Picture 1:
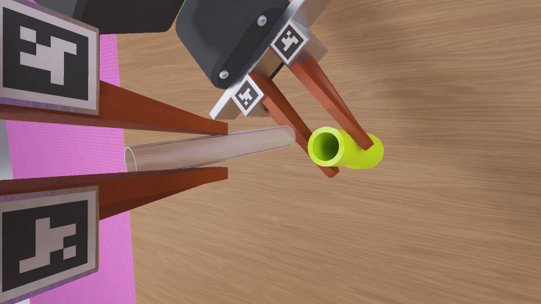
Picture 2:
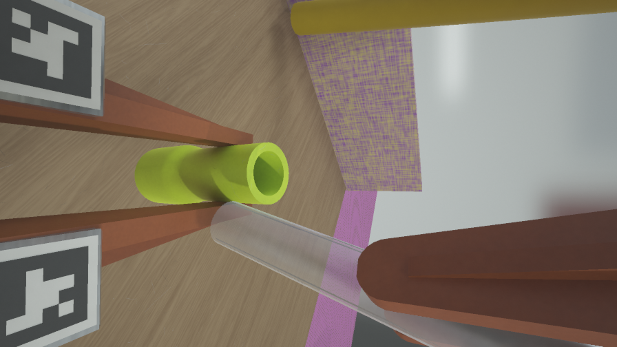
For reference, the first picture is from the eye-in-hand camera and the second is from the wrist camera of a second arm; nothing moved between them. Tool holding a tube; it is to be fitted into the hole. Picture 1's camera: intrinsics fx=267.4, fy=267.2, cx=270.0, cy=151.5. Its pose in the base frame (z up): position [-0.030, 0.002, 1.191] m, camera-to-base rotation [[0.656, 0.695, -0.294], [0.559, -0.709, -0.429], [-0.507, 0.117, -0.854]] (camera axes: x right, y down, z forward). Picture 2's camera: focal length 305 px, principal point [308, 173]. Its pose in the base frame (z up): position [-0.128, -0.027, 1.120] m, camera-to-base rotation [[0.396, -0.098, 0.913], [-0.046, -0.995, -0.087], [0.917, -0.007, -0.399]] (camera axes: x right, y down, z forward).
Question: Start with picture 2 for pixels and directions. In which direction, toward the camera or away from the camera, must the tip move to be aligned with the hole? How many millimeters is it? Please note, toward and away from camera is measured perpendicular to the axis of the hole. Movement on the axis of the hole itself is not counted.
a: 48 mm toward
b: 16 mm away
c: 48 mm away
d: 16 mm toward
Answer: b

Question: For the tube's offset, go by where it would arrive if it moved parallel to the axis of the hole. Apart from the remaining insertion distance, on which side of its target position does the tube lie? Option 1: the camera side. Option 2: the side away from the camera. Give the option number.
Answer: 1

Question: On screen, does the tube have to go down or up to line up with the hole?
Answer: Up

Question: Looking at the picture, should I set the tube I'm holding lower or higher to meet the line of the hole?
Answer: higher

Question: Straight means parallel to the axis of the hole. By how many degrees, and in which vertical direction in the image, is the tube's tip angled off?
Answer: 13° up

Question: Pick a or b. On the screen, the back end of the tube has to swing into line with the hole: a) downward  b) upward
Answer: b

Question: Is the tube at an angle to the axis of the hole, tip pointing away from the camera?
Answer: no

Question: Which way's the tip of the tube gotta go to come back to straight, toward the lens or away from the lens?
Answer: Away

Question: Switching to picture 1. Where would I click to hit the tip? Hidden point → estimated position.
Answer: [287, 136]

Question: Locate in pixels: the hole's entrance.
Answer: [325, 146]

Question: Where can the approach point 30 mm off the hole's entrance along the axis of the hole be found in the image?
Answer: [288, 142]

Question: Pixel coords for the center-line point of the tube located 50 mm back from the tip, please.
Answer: [196, 151]

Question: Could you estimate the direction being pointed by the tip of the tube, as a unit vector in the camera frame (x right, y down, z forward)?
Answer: [0.71, -0.16, 0.69]

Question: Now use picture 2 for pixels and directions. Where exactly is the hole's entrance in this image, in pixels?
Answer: [269, 173]

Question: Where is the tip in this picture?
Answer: [228, 222]

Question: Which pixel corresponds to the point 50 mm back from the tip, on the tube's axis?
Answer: [445, 315]

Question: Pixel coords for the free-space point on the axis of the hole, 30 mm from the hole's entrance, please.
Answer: [364, 171]

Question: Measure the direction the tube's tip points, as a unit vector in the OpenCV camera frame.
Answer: [-0.83, -0.22, 0.51]

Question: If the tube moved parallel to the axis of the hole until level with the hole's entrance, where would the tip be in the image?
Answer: [224, 222]

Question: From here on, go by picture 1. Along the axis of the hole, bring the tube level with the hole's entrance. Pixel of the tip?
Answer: [288, 136]
